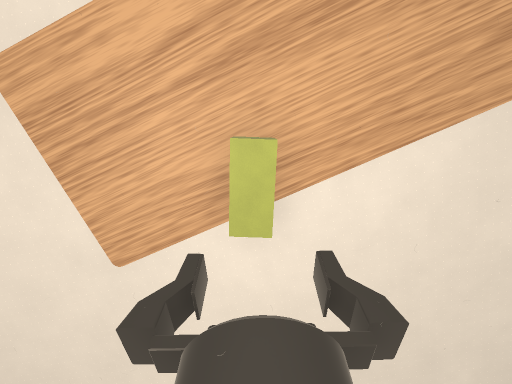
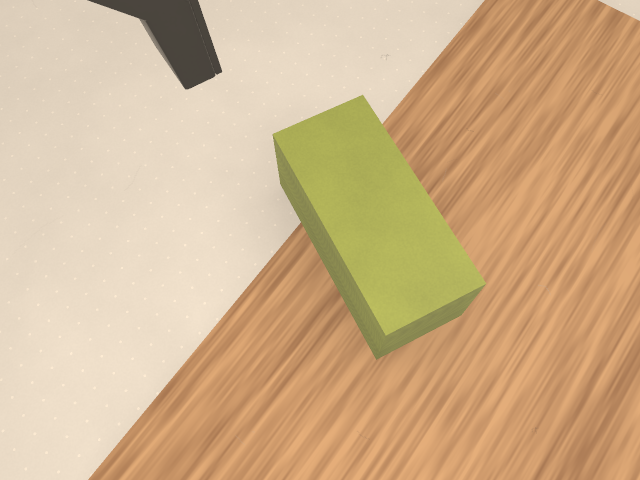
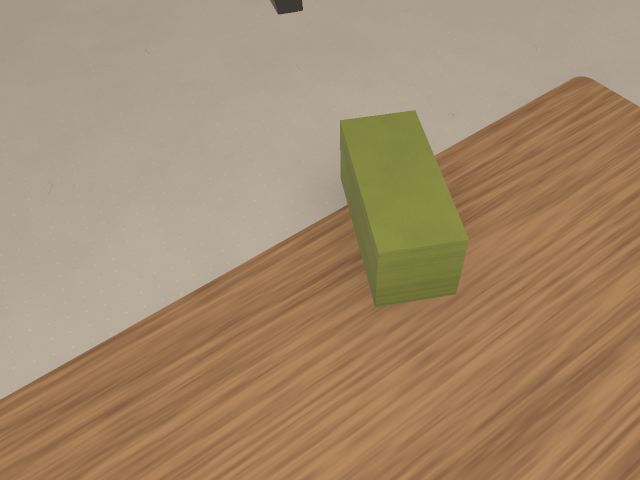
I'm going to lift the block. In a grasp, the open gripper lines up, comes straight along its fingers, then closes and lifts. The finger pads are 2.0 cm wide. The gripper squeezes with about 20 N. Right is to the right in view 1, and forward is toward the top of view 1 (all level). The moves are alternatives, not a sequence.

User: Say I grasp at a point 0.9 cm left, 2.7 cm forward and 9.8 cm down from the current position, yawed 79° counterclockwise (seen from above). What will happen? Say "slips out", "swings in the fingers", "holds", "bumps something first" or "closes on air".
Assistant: bumps something first

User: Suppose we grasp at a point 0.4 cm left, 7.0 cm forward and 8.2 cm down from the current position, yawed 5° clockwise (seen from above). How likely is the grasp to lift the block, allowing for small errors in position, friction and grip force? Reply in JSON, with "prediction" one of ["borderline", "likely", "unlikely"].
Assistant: {"prediction": "likely"}

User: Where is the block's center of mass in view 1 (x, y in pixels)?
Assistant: (252, 185)
